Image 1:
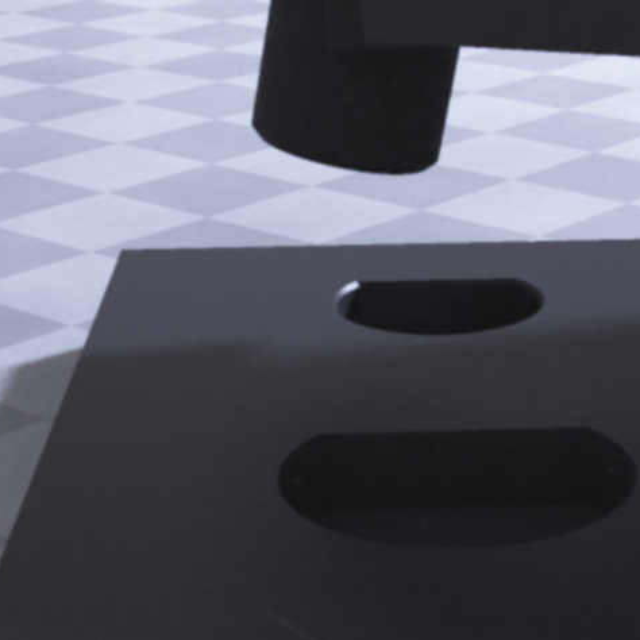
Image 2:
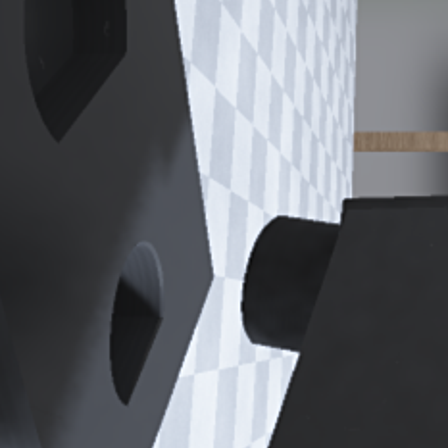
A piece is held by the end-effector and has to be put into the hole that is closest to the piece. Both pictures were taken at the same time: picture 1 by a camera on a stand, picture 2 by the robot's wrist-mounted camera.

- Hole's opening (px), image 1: (438, 300)
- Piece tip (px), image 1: (344, 149)
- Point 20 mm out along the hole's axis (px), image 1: (436, 150)
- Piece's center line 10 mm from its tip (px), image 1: (357, 71)
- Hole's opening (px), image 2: (139, 321)
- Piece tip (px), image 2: (264, 278)
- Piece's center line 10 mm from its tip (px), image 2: (314, 286)
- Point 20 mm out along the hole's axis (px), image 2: (250, 322)
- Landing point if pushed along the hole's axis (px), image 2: (158, 277)
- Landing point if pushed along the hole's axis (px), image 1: (350, 302)
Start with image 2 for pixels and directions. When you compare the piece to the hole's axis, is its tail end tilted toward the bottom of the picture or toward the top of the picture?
Down
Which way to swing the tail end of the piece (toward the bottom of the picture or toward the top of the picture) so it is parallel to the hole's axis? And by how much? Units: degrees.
Up, 8.6 degrees
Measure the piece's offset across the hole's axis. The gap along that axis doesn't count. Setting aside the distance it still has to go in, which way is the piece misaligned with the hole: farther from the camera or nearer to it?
Farther
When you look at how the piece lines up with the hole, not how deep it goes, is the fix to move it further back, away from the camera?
No
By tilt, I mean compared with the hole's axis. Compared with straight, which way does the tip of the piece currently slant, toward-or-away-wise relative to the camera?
Away from the camera
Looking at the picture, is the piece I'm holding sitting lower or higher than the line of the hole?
higher
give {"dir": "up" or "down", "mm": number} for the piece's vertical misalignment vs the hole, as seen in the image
{"dir": "up", "mm": 8}
